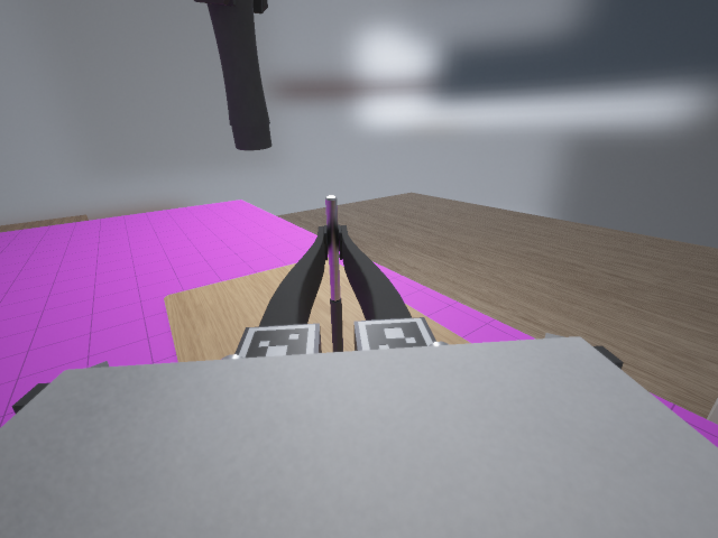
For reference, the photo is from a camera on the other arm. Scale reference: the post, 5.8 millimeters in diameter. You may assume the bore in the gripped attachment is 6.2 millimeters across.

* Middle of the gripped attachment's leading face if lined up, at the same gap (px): (328, 136)
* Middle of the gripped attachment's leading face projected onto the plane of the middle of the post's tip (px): (265, 213)
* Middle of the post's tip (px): (331, 197)
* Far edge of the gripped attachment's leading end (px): (255, 143)
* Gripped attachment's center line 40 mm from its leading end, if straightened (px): (232, 15)
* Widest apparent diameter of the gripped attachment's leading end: 36 px
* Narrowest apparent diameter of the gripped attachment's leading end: 7 px
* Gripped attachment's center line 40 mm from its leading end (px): (232, 16)
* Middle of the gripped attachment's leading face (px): (254, 147)

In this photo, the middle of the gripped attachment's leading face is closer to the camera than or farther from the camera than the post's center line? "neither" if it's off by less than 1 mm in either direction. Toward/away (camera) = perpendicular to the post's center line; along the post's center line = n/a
Closer
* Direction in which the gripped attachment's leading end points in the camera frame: [0.00, 0.85, 0.52]

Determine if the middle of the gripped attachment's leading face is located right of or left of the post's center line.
Left

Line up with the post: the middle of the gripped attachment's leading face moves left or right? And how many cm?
Right, 3.0 cm
